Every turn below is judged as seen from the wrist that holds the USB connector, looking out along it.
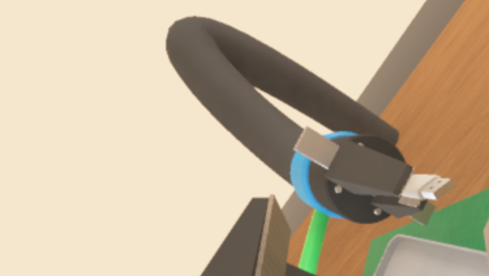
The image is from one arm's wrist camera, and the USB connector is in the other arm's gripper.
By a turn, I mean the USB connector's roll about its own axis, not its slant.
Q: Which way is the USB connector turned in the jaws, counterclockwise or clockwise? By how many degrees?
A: 28° counterclockwise

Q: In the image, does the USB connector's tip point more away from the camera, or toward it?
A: toward

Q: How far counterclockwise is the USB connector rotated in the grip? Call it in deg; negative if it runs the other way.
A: +28
